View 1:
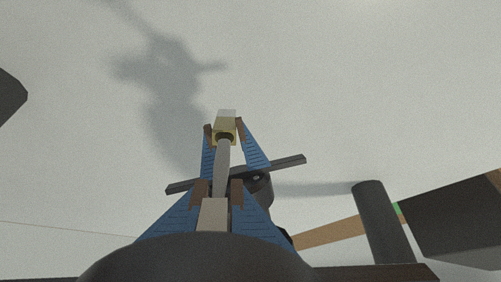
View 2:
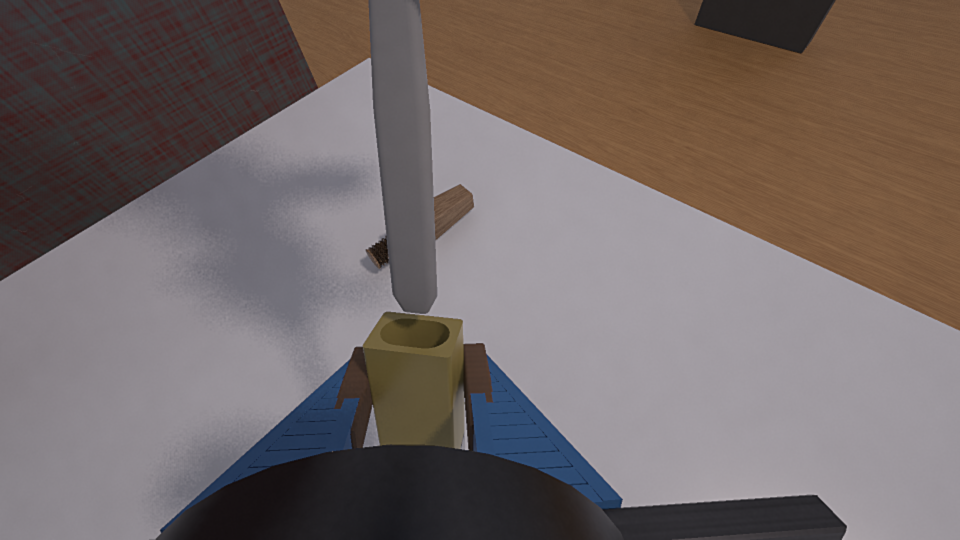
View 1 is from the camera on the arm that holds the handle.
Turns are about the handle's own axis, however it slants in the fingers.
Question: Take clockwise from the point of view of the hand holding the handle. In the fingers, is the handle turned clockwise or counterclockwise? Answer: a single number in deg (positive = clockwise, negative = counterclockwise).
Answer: 0
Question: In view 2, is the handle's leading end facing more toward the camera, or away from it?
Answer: away
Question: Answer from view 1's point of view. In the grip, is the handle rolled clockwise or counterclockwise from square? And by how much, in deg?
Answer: 0 deg
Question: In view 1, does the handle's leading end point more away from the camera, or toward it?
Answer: away
